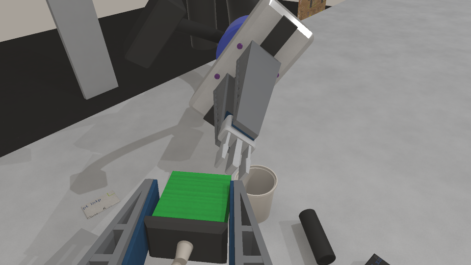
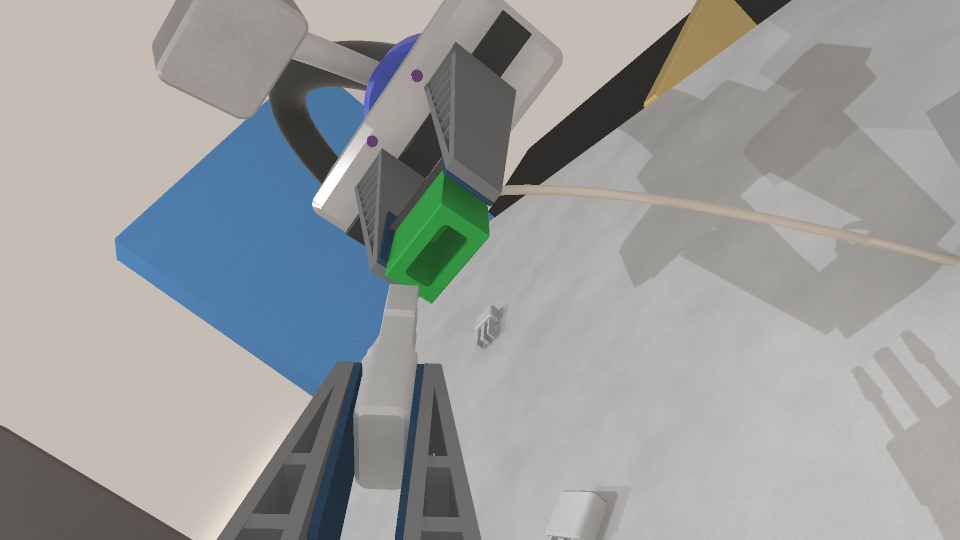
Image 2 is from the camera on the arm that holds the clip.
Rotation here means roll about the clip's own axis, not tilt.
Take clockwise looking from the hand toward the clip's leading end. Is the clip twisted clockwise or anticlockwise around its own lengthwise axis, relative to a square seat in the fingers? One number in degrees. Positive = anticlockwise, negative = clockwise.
-2.8

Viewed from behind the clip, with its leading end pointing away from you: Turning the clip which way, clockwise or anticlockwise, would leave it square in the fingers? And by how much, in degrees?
2.8° anticlockwise

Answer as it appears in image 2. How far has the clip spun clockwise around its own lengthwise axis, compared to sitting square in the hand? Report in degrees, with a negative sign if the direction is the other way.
2.8
